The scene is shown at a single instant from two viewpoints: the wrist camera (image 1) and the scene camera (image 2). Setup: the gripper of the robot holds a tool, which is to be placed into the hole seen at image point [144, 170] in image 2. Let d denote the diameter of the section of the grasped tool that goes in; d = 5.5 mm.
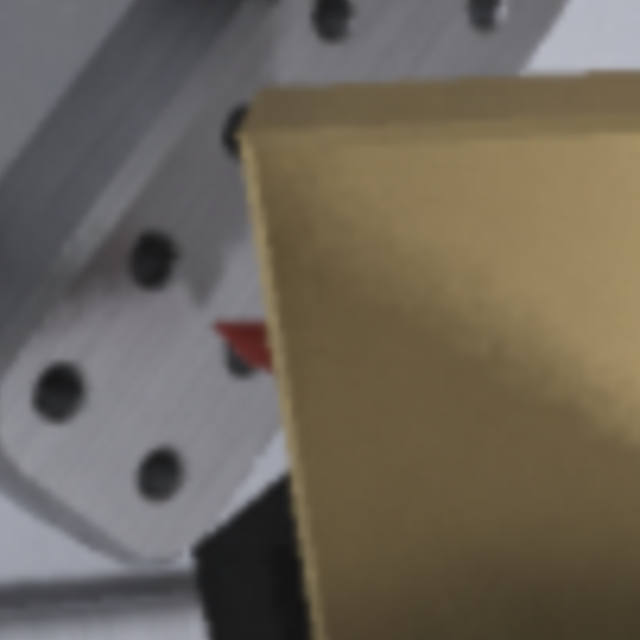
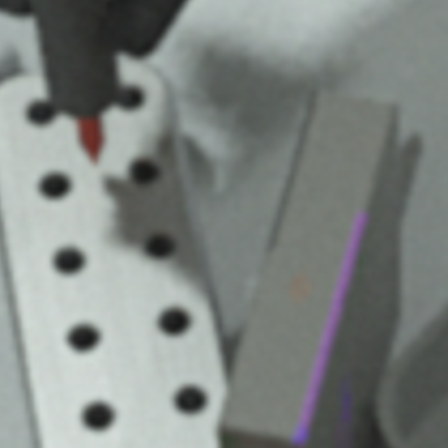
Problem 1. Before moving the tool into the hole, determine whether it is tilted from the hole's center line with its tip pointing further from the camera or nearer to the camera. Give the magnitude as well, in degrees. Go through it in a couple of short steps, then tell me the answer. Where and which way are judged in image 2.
Tip at (95, 164)
50 mm back along its center line: (72, 10)
If it were straight, that would be at (72, 10)
The difference has a component of 0.0 px nearer to the camera
At about 4.5 px/mm, that's 0.0 / 4.5 = 0.0 mm
Its back end leans asin(0.0 / 50) = 0° that way
Final answer: 0°
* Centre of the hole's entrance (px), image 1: (156, 260)
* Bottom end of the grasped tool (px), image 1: (215, 325)
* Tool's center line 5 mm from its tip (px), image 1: (244, 336)
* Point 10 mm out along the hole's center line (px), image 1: (216, 281)
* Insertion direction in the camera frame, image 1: [-0.75, -0.32, 0.57]
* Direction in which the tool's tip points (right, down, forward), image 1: [-0.75, -0.32, 0.57]
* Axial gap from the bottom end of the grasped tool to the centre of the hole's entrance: 2.8 mm
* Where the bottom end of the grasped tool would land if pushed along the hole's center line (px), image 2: (96, 172)
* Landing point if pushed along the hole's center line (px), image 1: (199, 318)
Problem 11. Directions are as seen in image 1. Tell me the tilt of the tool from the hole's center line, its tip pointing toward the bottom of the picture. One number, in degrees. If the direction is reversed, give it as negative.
0
